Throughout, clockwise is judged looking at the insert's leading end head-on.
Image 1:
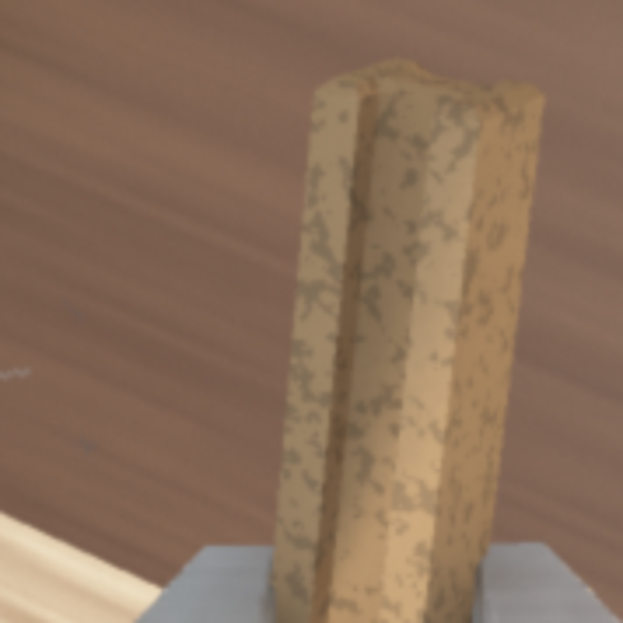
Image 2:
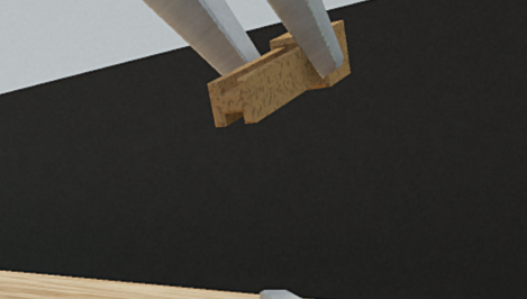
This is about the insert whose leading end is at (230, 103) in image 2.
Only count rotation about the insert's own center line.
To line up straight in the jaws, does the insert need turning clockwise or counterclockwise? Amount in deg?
Counterclockwise, 25°
